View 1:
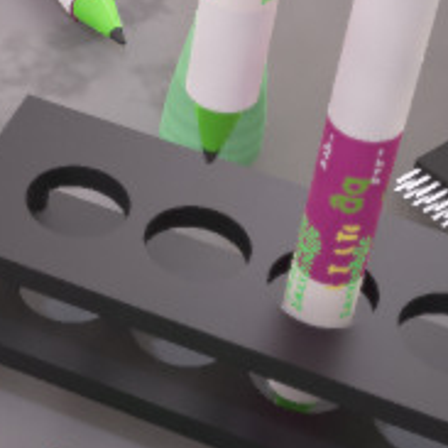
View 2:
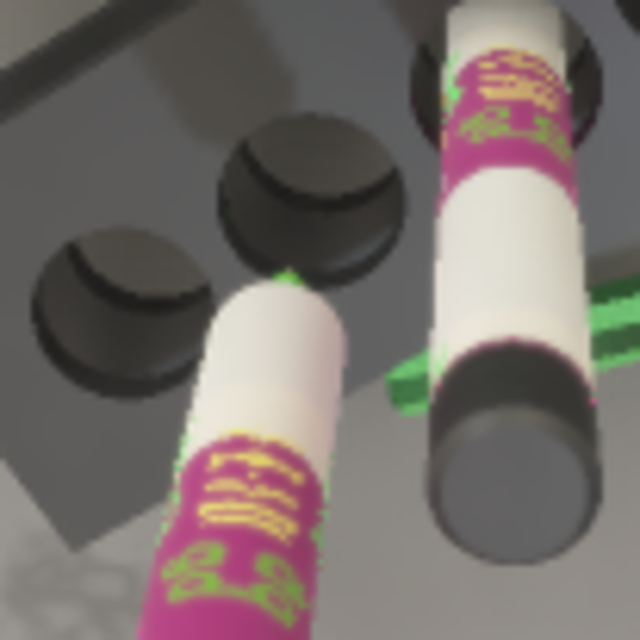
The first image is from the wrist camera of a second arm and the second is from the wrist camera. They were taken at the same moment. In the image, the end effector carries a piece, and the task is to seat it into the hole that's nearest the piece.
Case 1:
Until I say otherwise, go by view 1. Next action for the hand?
It's lined up and straight, so push it straight in.
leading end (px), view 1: (209, 161)
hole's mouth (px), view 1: (197, 242)
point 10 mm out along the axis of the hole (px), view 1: (205, 201)
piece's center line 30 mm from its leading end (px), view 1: (235, 19)
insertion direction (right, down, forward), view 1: [-0.01, 0.75, 0.66]
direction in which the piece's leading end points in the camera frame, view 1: [-0.01, 0.75, 0.66]
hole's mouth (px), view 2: (311, 203)
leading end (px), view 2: (290, 274)
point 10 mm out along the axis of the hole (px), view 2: (304, 241)
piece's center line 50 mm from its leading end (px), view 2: (242, 534)
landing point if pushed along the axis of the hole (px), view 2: (303, 203)
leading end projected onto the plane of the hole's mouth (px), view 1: (194, 240)
